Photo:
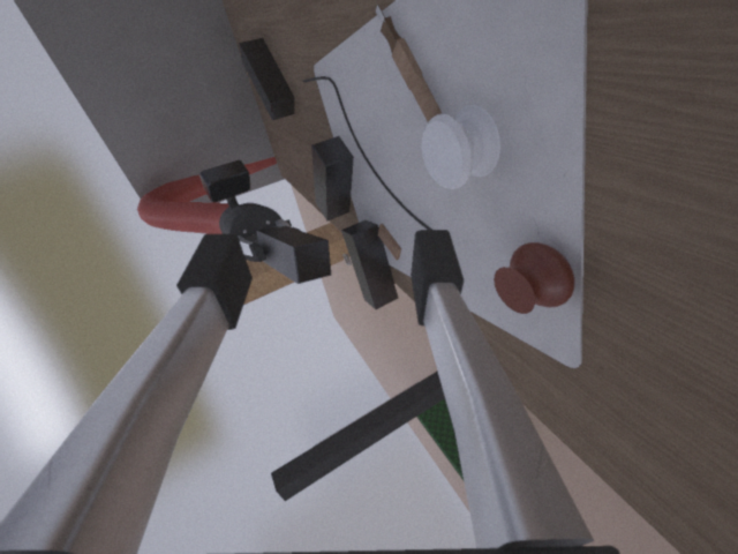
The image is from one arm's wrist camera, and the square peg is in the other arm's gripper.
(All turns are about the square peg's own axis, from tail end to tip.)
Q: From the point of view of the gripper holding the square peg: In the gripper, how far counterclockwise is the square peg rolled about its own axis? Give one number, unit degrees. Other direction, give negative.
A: 12
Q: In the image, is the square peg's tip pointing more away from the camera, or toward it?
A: Toward
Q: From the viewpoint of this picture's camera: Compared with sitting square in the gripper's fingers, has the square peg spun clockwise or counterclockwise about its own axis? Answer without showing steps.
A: Clockwise
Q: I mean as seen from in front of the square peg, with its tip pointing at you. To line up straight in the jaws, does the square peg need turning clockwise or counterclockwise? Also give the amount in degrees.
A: Counterclockwise, 12°
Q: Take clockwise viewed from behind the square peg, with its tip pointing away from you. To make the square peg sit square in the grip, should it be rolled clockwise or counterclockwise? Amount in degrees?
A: Clockwise, 12°
